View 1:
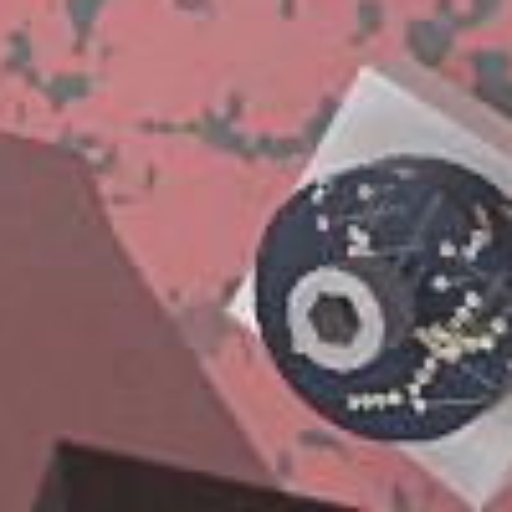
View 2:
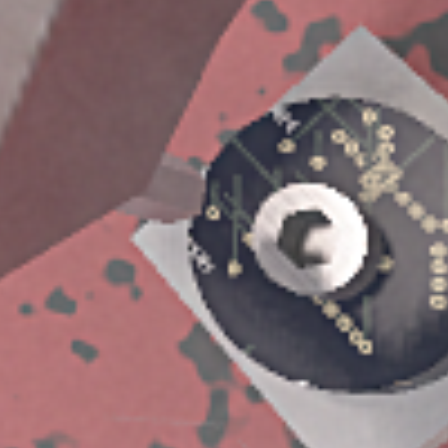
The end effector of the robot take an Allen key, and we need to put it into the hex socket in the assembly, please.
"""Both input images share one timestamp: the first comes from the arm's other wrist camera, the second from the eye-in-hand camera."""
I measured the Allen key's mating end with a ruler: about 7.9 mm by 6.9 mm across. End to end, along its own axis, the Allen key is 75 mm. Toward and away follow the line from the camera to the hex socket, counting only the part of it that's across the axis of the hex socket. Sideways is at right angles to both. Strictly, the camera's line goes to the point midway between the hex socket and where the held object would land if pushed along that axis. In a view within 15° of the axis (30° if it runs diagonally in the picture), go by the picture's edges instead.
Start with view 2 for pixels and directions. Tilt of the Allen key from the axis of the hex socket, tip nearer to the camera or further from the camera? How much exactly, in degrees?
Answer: 0 degrees
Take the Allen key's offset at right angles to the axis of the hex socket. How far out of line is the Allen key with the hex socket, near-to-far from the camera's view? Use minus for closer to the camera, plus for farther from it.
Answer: +6.6 mm
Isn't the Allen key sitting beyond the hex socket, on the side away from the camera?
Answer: Yes
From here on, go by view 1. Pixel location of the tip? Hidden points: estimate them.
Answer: [206, 325]
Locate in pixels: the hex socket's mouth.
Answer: [334, 319]
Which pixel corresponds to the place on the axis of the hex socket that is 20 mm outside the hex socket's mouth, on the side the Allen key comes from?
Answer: [264, 353]
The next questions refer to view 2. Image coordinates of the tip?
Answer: [177, 191]
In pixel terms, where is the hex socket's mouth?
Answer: [308, 237]
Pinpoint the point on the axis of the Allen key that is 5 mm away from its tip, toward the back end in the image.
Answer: [161, 187]
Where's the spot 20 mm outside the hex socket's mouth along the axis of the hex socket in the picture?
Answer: [266, 217]
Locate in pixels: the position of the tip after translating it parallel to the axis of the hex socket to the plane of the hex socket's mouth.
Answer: [257, 228]
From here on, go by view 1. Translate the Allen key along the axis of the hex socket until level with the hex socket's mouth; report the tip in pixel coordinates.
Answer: [328, 272]
